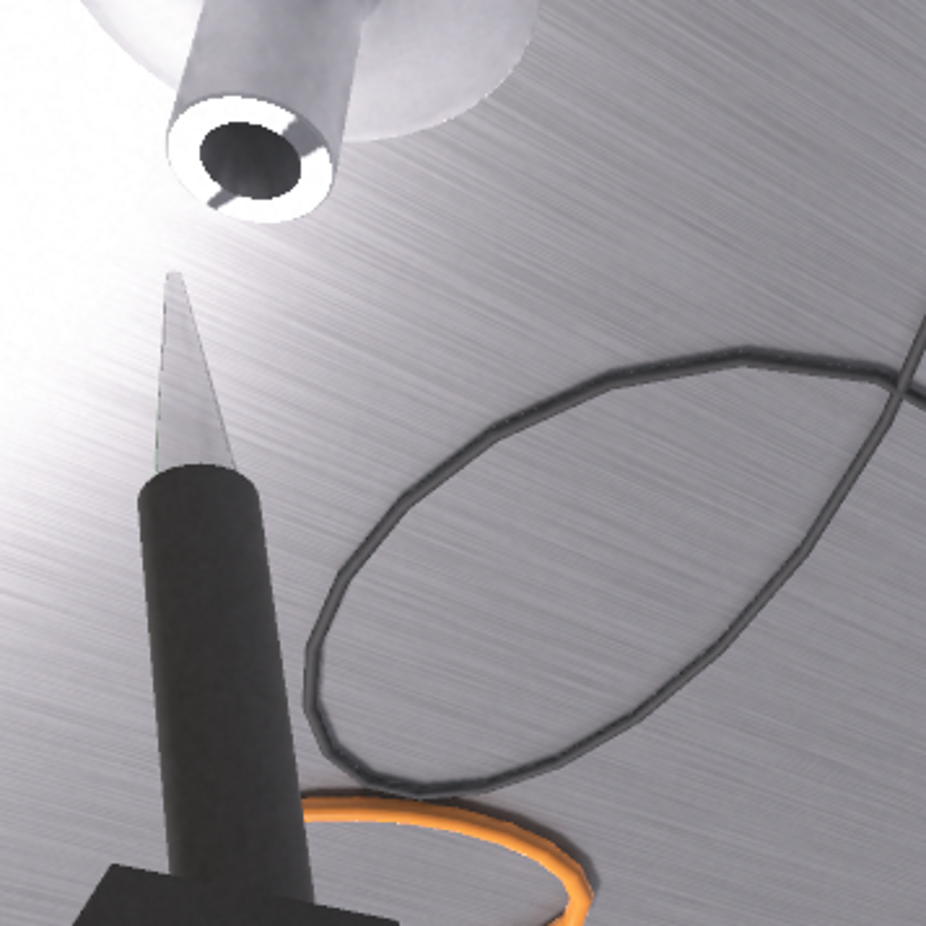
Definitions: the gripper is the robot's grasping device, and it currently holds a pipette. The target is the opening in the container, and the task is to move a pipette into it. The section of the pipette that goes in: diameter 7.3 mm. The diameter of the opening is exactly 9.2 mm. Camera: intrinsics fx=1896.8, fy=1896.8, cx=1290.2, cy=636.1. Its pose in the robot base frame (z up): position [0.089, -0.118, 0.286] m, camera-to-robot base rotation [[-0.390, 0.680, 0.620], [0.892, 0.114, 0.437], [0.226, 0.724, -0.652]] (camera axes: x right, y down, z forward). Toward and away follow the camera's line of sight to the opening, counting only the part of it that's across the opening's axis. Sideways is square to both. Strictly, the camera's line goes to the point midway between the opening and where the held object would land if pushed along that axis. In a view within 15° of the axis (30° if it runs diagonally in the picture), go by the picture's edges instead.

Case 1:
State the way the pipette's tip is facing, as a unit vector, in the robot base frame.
[0.00, -0.20, -0.98]
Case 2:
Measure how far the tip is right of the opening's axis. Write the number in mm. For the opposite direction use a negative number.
-4.1
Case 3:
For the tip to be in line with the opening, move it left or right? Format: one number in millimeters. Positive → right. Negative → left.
4.1
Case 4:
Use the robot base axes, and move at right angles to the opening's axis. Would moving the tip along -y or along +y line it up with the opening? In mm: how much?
5.6 mm +y
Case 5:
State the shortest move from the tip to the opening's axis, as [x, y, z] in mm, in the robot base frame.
[-11.2, 5.6, 0.0]
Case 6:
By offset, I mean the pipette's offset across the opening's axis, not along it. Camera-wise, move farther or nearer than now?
Nearer
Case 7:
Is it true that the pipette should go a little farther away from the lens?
No
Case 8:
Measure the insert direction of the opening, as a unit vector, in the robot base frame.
[0.00, 0.00, -1.00]
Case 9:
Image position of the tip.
[174, 276]
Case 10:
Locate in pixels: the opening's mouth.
[251, 161]
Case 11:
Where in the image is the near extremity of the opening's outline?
[260, 124]
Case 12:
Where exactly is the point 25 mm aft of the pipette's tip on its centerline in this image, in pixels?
[192, 443]
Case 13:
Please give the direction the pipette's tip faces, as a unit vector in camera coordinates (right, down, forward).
[-0.40, -0.73, 0.55]
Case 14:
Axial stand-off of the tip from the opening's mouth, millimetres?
6.3 mm
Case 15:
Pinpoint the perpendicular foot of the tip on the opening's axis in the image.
[242, 197]
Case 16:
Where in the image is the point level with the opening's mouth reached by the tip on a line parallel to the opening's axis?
[183, 239]
